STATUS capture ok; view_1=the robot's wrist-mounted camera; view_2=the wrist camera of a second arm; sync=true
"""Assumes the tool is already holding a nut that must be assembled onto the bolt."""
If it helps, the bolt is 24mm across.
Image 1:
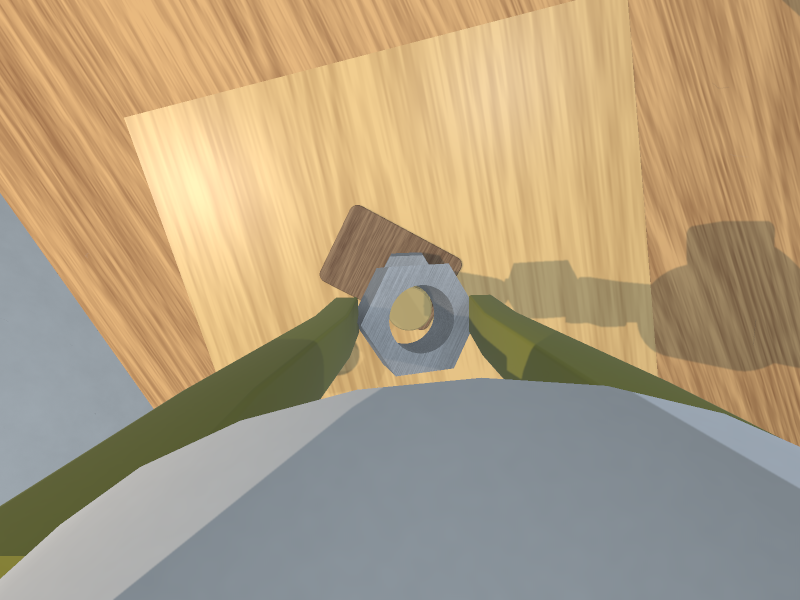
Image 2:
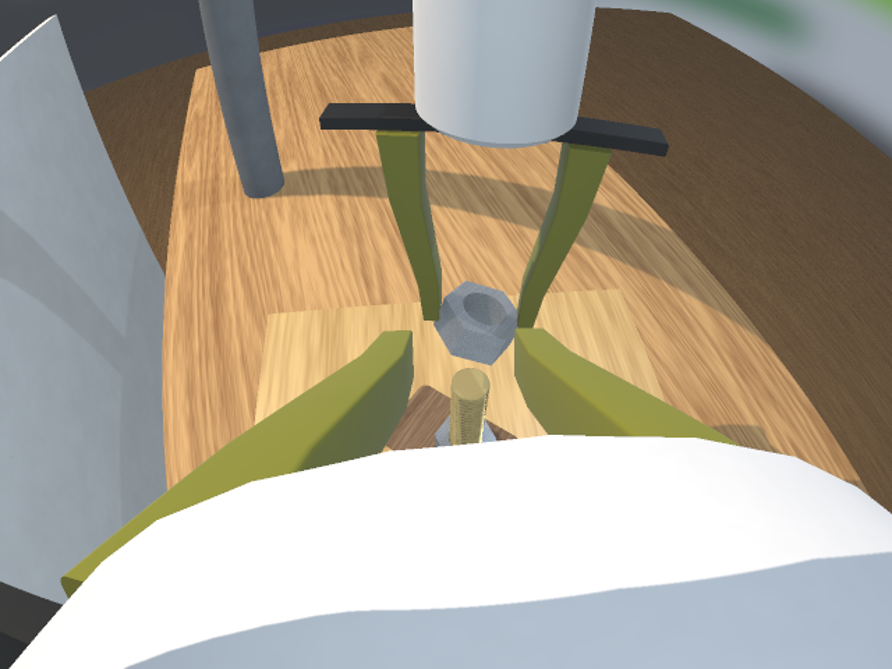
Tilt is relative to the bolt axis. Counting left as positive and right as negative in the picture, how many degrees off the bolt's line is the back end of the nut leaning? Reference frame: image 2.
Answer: -16°

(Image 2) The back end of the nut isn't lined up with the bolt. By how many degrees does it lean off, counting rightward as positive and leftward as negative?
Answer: +16°

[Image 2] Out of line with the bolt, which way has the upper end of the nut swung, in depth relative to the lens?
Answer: Away from the lens

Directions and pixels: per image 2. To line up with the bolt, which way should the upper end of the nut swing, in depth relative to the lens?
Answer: Toward the lens

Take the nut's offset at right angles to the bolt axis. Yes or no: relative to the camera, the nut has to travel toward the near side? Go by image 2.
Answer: Yes

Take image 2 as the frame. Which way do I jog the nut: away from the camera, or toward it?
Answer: toward

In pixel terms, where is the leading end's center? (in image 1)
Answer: (406, 313)

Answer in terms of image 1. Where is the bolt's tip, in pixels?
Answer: (409, 309)

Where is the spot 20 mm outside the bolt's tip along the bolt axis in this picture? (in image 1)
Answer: (409, 320)

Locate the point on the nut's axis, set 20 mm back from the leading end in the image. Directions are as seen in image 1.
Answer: (422, 319)

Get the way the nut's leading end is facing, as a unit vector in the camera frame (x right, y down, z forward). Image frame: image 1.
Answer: [-0.27, -0.06, 0.96]

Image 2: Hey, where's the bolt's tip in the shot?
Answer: (470, 383)

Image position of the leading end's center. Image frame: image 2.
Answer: (471, 335)

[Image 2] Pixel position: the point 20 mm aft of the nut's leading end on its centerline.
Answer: (484, 309)

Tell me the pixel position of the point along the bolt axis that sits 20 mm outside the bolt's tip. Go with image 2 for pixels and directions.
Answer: (472, 364)

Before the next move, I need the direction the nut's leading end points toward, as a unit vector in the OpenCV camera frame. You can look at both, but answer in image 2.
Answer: [-0.31, 0.68, 0.67]

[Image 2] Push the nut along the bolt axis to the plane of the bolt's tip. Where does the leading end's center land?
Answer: (468, 372)

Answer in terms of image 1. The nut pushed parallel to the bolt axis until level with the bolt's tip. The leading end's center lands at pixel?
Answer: (405, 294)

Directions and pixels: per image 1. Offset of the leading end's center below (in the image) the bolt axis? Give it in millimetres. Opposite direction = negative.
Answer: -7.5

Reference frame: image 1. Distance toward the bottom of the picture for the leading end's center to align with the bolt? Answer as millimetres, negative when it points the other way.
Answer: +7.5

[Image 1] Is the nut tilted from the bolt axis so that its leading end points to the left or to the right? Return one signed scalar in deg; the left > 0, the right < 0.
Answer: +16
